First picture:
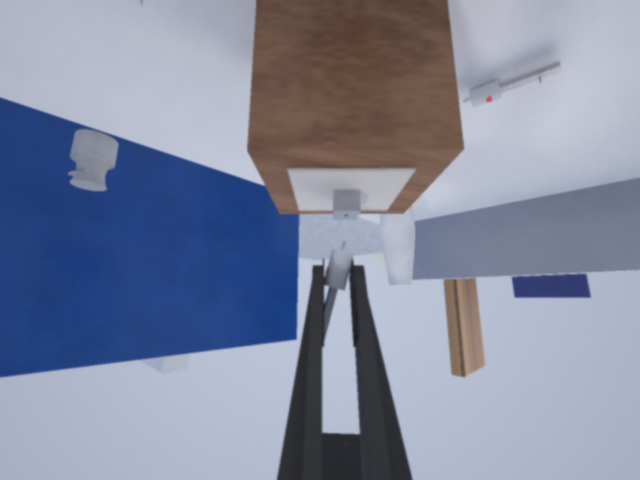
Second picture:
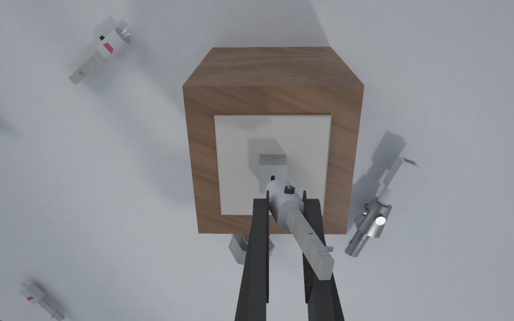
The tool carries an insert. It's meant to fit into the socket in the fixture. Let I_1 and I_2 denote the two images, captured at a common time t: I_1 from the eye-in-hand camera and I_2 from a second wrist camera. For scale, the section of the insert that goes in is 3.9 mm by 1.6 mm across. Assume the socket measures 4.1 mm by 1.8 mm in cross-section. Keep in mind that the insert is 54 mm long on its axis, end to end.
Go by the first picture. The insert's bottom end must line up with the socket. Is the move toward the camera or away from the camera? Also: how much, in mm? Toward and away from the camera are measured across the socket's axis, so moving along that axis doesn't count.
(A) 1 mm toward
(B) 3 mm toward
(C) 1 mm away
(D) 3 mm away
B
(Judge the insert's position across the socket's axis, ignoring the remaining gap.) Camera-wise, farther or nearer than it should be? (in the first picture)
Farther
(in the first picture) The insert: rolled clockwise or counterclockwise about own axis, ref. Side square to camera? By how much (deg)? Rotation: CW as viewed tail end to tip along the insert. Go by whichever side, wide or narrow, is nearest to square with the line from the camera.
Hard to tell from this view: probably between 23° clockwise and 36° counterclockwise. I'd look again from closer, or from another side.
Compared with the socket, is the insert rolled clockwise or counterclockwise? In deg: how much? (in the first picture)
Hard to tell from this view: somewhere between 25° clockwise and 6° counterclockwise. A closer look or another angle would help.
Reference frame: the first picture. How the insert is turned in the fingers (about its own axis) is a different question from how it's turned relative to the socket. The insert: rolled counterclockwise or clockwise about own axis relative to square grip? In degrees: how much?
Unclear from this view: probably between 21° clockwise and 11° counterclockwise. I'd look again from closer, or from another side.
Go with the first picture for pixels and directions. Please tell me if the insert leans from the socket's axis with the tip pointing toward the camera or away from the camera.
toward
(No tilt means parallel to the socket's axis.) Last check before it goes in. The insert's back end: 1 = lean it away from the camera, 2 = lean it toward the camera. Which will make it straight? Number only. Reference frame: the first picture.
2
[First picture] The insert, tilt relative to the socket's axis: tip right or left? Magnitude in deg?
right, 15°
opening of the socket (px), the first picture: (346, 215)
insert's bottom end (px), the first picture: (345, 241)
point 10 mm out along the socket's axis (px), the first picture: (346, 235)
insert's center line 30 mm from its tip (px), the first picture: (329, 301)
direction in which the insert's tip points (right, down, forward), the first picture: [0.26, -0.96, 0.11]
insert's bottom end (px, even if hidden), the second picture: (274, 188)
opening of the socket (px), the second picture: (273, 179)
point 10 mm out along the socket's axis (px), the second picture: (273, 191)
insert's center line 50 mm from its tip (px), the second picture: (321, 261)
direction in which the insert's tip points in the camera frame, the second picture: [-0.24, -0.36, 0.90]
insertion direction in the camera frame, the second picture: [0.02, -0.46, 0.89]
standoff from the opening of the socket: 12 mm
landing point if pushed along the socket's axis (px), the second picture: (273, 173)
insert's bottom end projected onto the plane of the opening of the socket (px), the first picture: (345, 217)
